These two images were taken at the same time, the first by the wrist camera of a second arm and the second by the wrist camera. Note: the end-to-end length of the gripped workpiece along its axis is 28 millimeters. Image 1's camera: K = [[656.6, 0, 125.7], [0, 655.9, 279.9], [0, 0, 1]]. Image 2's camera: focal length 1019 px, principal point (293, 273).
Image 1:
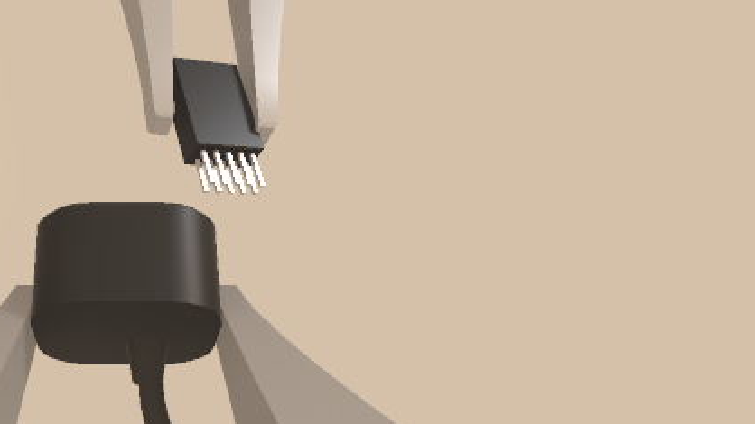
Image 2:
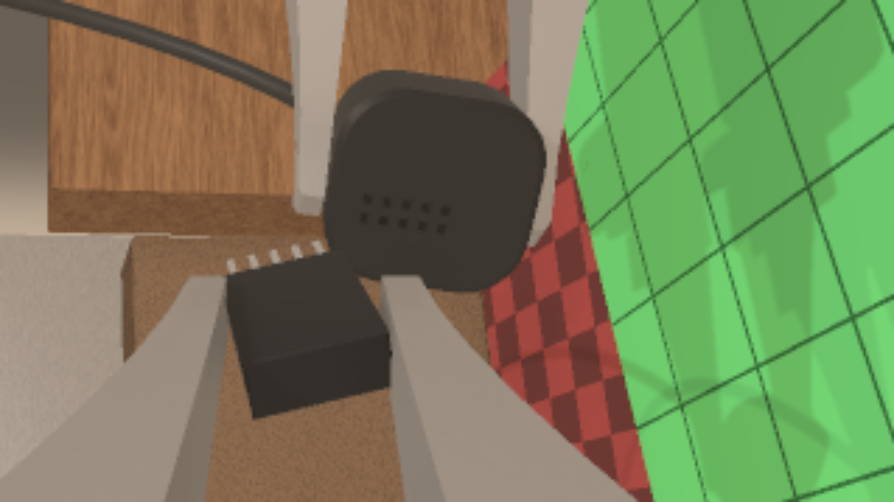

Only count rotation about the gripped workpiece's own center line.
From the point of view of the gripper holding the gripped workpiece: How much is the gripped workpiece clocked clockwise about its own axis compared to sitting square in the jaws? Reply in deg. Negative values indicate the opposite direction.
-10
